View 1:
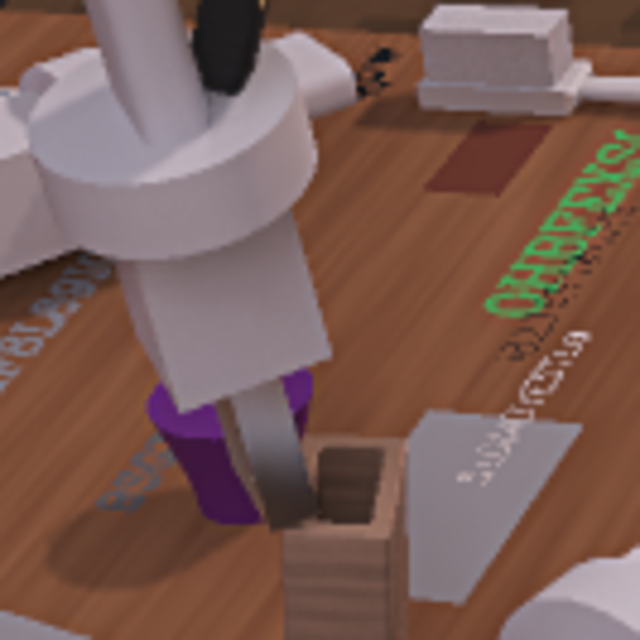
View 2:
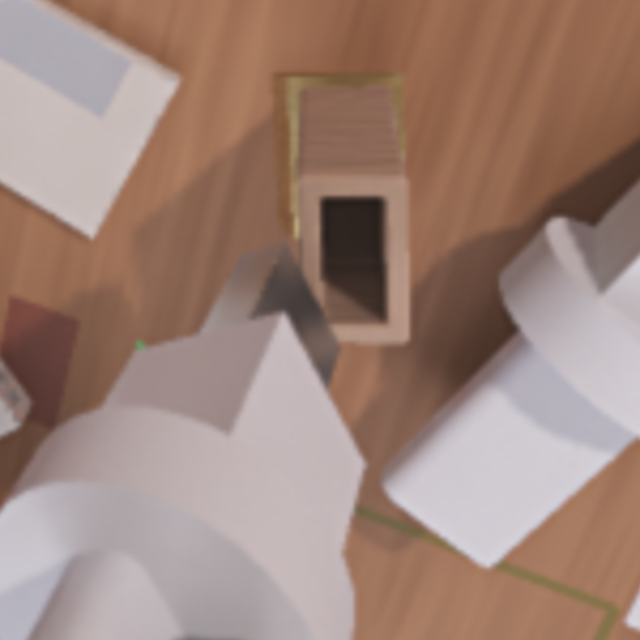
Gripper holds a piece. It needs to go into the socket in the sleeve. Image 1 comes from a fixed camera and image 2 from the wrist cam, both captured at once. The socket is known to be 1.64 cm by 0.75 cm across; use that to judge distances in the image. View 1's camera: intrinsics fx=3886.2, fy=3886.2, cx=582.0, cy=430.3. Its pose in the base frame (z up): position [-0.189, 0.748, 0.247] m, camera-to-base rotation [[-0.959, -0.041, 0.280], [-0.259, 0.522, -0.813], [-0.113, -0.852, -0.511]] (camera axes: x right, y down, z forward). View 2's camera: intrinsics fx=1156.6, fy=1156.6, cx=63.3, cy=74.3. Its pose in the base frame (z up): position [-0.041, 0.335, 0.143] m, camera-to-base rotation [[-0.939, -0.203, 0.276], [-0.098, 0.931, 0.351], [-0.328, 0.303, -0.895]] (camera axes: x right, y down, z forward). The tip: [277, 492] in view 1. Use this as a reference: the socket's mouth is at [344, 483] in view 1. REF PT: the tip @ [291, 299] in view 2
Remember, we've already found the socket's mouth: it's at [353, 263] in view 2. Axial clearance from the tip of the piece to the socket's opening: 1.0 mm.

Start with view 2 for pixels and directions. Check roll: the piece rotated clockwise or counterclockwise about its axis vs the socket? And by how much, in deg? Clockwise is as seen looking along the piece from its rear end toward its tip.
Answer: Counterclockwise, 24°
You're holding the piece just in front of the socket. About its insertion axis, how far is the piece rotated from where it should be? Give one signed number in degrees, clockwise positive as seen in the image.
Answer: -24°
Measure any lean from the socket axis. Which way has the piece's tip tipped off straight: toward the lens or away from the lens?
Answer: Toward the lens, by 5°.
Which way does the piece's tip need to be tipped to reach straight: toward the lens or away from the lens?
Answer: Away from the lens, by 5°.
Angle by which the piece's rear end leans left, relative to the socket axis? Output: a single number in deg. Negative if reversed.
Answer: 12
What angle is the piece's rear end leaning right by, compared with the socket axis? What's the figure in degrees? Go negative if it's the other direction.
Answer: -12
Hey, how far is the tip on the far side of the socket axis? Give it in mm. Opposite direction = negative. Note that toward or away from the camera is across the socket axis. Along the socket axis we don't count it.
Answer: 4
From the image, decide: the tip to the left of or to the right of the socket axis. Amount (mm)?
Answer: Left, 7 mm
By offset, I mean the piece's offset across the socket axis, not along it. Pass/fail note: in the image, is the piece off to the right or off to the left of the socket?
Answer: Off to the left
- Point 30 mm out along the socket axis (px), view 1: [340, 251]
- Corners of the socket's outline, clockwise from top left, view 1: [320, 444], [385, 446], [370, 523], [303, 520]
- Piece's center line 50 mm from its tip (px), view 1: [165, 116]
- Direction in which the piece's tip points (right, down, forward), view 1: [0.19, 0.80, 0.56]
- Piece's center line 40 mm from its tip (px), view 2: [189, 542]
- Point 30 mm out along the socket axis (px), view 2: [362, 411]
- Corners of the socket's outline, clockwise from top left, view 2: [317, 197], [386, 197], [388, 326], [322, 325]
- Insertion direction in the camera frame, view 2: [0.21, -0.30, 0.93]
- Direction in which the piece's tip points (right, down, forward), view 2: [0.39, -0.37, 0.84]
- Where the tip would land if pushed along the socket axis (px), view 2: [291, 295]
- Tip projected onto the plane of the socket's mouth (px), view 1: [277, 500]
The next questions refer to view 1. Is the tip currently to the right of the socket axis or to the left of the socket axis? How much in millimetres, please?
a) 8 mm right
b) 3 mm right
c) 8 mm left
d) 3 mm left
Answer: c
